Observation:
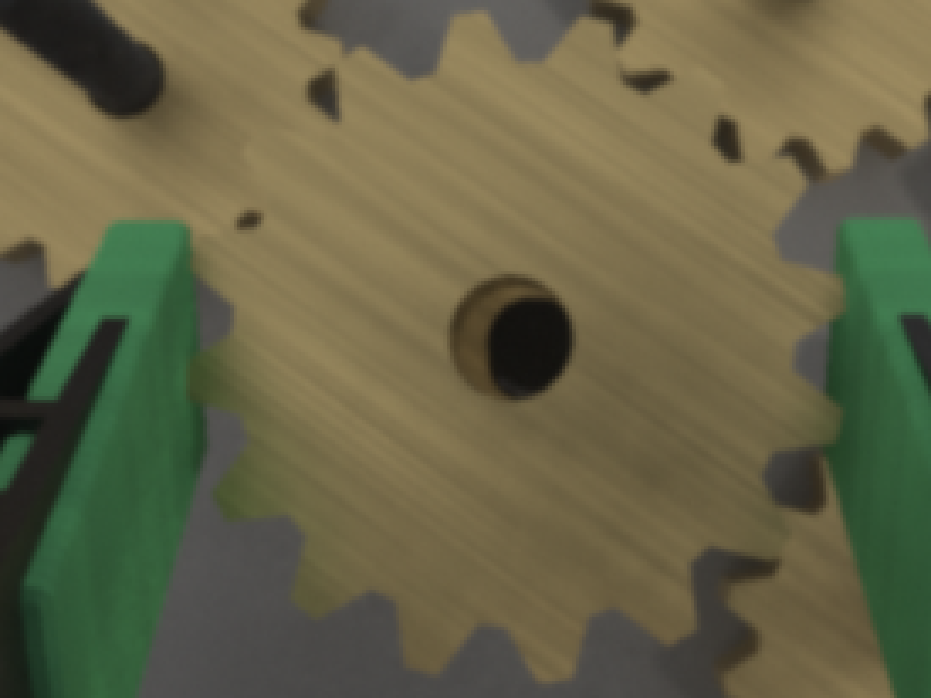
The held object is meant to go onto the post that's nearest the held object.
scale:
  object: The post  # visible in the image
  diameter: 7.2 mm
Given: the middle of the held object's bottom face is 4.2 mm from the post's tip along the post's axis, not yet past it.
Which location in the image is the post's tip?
[533, 343]

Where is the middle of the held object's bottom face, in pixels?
[517, 345]

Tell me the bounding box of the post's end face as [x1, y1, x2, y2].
[486, 295, 581, 391]

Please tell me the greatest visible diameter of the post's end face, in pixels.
96

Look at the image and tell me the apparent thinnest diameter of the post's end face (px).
95

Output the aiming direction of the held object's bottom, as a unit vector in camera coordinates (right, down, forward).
[0.05, 0.15, 0.99]

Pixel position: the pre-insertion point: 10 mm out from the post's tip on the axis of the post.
[535, 338]

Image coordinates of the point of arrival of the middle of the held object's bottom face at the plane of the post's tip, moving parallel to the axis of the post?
[517, 347]

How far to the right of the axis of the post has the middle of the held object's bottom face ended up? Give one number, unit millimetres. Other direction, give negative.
-1.2

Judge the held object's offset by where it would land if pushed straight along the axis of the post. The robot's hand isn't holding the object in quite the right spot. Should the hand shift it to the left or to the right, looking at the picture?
It should shift it to the right.

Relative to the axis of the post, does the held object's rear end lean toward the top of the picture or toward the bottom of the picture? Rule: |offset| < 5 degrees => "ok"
ok

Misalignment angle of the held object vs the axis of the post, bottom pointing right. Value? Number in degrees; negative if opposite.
2.9

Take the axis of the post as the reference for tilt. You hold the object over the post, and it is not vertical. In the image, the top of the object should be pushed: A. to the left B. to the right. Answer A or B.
B

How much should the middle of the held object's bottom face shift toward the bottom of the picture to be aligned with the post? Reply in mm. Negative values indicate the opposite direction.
-0.3
